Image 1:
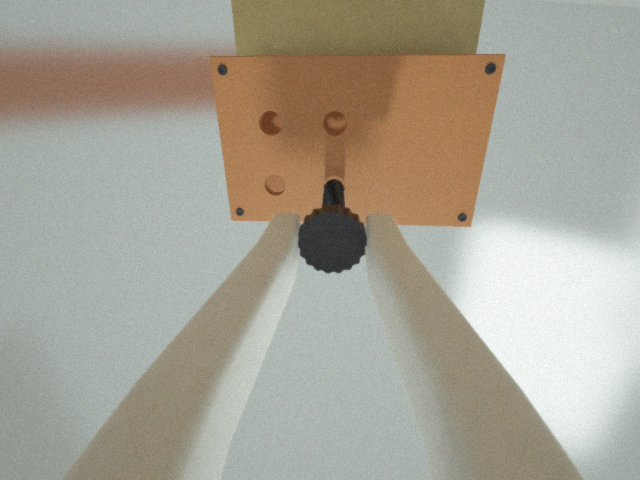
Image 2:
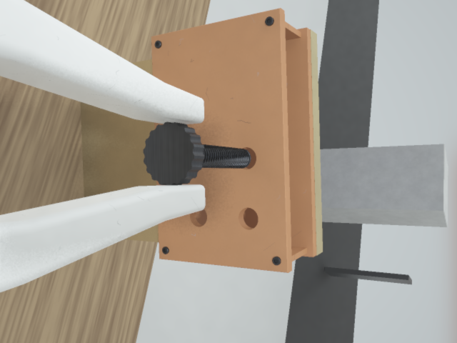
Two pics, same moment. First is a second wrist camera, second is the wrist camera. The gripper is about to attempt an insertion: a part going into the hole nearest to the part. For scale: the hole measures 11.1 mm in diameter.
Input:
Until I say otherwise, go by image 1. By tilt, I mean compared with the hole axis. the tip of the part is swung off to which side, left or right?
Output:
left

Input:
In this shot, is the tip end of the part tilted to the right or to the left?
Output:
It's tilted to the left.

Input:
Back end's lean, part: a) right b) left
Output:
a
